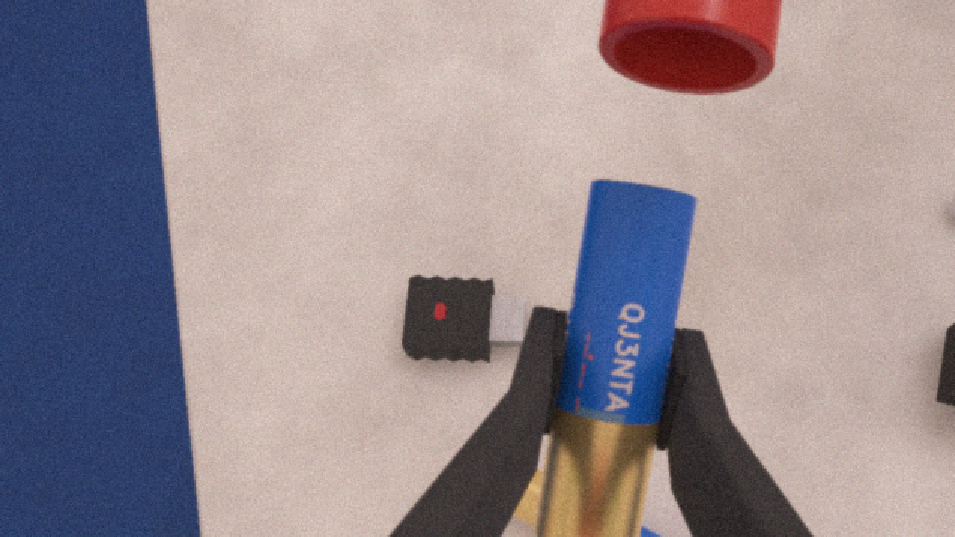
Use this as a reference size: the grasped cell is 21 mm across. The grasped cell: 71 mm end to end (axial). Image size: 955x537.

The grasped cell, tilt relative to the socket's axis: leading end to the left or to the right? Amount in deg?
right, 2°
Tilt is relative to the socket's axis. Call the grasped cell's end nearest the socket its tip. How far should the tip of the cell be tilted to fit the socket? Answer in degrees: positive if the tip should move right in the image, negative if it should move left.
-2°
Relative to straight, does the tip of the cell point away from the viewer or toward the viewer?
toward
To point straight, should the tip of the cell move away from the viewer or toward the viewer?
away
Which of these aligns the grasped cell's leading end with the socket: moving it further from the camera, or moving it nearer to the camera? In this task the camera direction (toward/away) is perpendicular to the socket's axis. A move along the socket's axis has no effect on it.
nearer
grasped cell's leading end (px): (644, 188)
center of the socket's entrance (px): (684, 60)
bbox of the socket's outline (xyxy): [613, 26, 756, 89]
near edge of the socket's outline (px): (690, 28)
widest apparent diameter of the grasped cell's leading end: 108 px
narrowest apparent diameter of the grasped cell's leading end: 10 px
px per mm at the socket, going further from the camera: 2.8
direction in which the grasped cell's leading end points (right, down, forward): [0.16, -0.98, -0.06]
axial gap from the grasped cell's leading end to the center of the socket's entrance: 10.6 mm
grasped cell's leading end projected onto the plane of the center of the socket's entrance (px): (651, 136)
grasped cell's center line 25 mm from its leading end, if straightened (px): (626, 315)
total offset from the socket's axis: 36.8 mm
